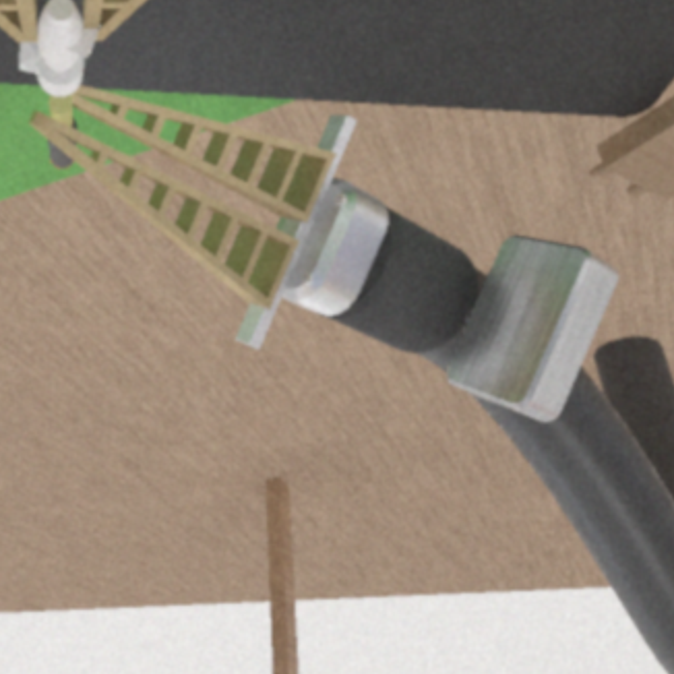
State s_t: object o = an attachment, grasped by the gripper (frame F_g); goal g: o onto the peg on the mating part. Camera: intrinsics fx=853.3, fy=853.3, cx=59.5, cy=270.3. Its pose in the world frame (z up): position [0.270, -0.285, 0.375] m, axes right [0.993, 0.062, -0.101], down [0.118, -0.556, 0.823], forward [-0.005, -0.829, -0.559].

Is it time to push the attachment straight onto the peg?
Yes. It's lined up and straight, so push it straight on.
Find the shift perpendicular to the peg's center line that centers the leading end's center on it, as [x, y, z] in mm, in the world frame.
[0.0, 0.1, -0.1]
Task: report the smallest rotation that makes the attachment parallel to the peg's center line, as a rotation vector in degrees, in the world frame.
[0, 0, 0]
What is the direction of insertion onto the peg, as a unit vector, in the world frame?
[0.00, -0.82, -0.58]
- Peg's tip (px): [60, 102]
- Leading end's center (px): [60, 74]
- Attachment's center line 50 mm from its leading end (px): [60, 26]
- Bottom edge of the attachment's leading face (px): [60, 96]
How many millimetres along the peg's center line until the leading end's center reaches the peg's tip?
Unclear from nearly end-on: roughly 29 to 58 mm. A look from the side would help.
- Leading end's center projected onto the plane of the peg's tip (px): [60, 102]
